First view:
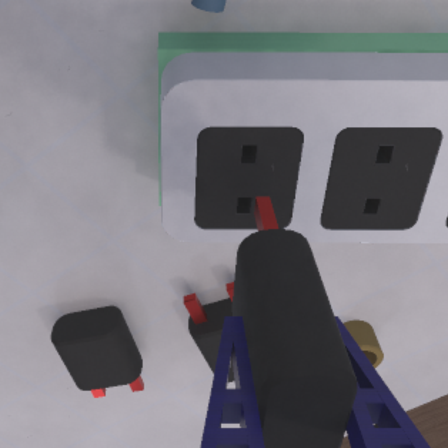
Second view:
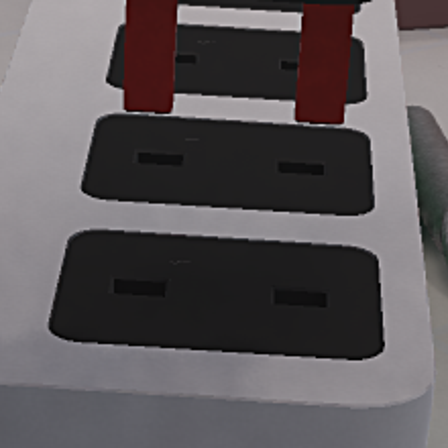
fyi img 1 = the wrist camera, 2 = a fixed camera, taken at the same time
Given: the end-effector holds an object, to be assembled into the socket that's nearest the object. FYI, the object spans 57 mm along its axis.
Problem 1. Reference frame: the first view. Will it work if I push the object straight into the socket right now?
Yes. It's lined up and straight, so push it straight in.
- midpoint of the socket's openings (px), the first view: [246, 181]
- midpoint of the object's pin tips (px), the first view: [258, 232]
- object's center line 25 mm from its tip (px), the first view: [273, 300]
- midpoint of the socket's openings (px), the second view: [219, 291]
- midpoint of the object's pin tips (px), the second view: [233, 114]
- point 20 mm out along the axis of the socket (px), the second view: [228, 151]
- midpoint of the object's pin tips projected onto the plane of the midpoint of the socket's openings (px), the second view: [222, 290]
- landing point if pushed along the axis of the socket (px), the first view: [246, 182]
